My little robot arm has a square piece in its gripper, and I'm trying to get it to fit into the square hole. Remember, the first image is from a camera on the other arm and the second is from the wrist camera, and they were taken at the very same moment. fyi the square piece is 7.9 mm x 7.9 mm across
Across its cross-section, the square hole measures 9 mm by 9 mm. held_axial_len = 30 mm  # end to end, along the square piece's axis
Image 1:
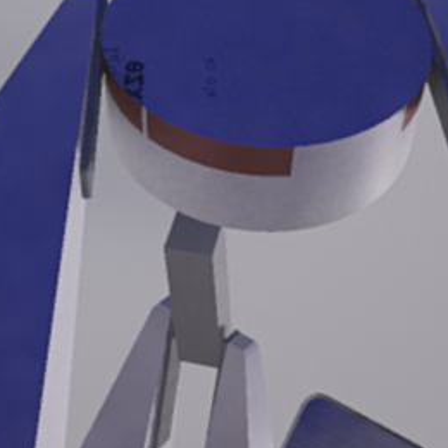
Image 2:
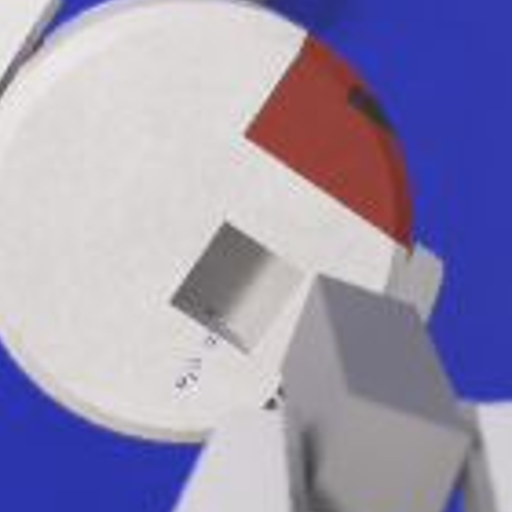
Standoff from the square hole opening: 28.6 mm
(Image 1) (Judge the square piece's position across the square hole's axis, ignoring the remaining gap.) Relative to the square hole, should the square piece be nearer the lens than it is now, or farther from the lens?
Nearer
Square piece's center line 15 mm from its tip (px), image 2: (364, 398)
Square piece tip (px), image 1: (194, 232)
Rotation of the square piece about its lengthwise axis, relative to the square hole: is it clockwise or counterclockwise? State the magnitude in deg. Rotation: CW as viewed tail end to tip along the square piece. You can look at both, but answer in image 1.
15° counterclockwise
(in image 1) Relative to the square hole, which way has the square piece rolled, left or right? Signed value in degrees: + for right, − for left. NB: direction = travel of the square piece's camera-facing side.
-15
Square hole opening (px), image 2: (237, 288)
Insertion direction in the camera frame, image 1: [-0.01, -0.77, -0.63]
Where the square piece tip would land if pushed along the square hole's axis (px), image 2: (289, 255)
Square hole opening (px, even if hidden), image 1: (212, 129)
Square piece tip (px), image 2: (347, 337)
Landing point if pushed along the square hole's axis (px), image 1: (195, 103)
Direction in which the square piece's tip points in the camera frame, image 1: [-0.08, -0.81, -0.57]
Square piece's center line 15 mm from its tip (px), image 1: (200, 292)
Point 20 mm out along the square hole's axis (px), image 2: (268, 346)
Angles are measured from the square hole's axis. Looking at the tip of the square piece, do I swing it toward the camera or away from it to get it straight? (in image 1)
Toward
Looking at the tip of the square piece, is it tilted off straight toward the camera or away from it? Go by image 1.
Away
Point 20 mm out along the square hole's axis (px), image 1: (209, 224)
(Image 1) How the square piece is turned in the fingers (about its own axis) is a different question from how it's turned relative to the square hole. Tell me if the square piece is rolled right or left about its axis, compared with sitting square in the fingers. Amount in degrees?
21° right
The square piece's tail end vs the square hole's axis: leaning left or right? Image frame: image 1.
Right
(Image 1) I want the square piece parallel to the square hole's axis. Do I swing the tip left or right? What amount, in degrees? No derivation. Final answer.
4° right
